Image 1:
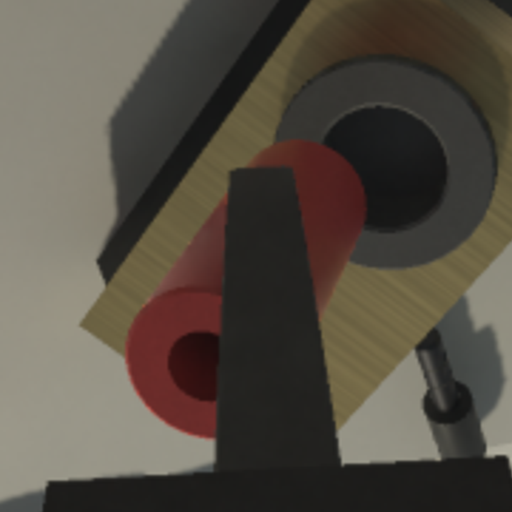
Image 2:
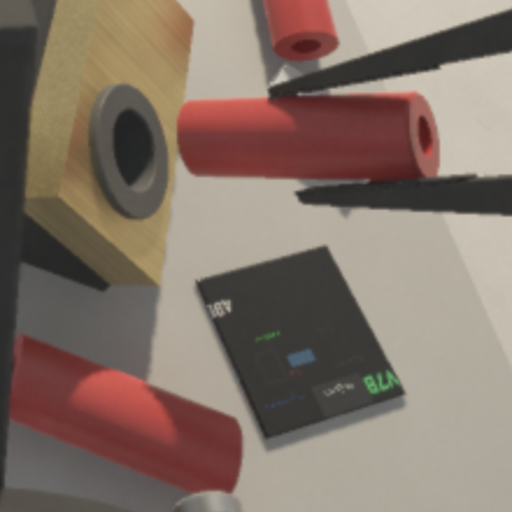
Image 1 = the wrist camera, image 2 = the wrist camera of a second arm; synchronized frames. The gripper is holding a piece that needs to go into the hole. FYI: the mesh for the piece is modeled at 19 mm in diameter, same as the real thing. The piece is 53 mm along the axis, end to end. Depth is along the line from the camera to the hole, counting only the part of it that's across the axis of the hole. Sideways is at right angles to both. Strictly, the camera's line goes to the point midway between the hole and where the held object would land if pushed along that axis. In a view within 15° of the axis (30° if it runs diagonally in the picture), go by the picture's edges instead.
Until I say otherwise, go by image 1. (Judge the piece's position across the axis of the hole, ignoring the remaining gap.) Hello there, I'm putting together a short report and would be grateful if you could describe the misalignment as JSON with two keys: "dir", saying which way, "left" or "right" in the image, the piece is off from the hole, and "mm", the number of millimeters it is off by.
{"dir": "left", "mm": 8.4}
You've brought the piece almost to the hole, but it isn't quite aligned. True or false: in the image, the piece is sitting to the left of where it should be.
True
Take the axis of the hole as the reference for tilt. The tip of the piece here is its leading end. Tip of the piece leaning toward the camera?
No
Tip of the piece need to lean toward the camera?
Yes
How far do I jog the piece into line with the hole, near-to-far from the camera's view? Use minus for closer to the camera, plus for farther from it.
-4.9 mm
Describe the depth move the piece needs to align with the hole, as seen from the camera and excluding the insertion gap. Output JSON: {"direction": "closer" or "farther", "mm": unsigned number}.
{"direction": "closer", "mm": 4.9}
